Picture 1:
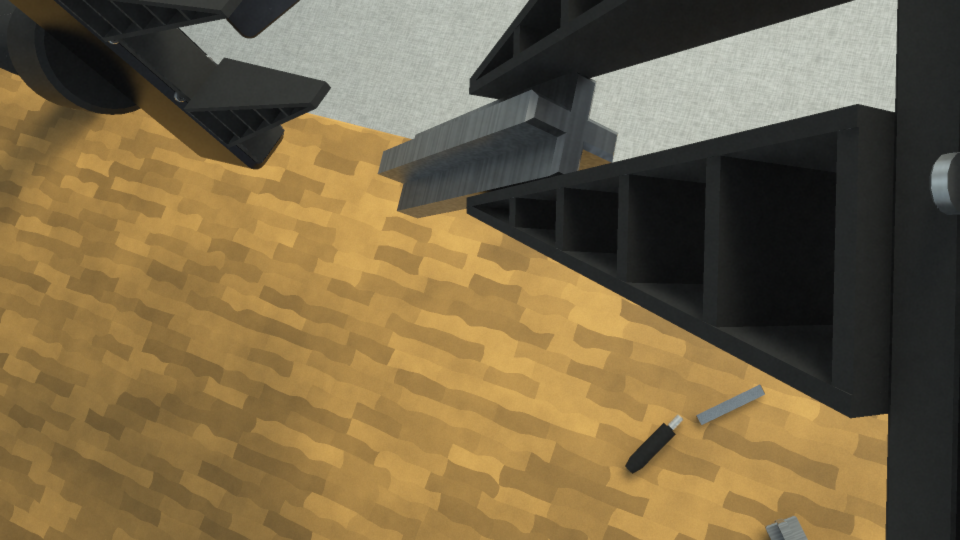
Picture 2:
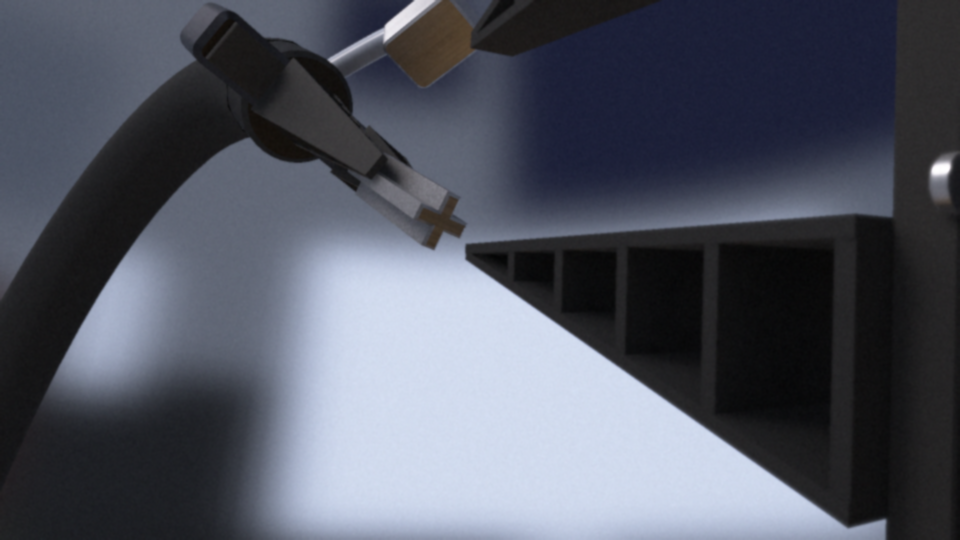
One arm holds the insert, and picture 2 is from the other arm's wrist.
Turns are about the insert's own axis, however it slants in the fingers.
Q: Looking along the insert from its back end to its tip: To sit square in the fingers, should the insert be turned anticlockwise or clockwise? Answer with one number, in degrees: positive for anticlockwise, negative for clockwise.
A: 14
